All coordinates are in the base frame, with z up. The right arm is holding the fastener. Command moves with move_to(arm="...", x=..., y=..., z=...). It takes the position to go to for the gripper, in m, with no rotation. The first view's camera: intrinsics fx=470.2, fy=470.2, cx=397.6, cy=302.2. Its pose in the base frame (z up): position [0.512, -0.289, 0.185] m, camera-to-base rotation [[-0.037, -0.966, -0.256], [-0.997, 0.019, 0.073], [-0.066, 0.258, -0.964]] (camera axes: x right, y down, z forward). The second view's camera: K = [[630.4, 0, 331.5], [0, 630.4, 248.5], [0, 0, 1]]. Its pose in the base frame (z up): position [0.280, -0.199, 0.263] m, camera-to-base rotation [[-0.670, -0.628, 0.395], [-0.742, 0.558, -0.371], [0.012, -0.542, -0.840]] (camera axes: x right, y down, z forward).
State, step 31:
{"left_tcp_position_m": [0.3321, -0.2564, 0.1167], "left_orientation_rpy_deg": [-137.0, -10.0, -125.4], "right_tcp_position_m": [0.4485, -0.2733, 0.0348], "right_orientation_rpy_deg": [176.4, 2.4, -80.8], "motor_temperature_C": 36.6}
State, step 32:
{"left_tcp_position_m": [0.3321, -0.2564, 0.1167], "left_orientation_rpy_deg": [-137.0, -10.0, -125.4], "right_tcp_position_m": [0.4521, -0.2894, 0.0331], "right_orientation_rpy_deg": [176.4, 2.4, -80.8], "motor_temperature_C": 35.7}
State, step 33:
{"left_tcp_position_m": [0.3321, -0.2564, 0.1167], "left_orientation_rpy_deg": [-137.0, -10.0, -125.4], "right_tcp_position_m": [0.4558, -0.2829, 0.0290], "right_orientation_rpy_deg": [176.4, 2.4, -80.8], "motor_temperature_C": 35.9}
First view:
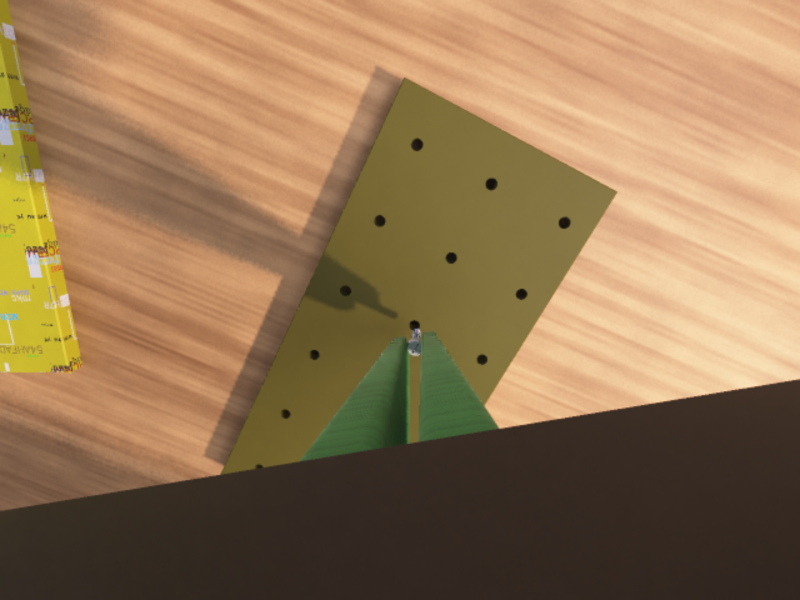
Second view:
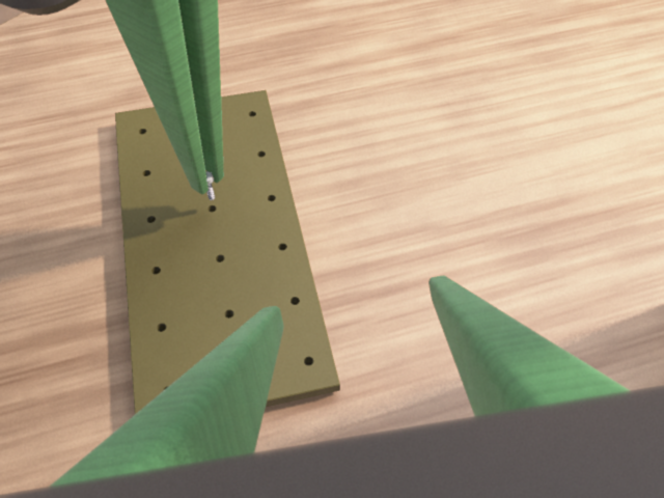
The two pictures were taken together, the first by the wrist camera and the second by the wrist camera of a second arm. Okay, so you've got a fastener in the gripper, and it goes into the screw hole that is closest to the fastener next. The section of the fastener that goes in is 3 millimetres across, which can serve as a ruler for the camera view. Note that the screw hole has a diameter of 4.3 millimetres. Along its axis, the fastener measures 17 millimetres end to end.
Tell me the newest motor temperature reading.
35.9 C
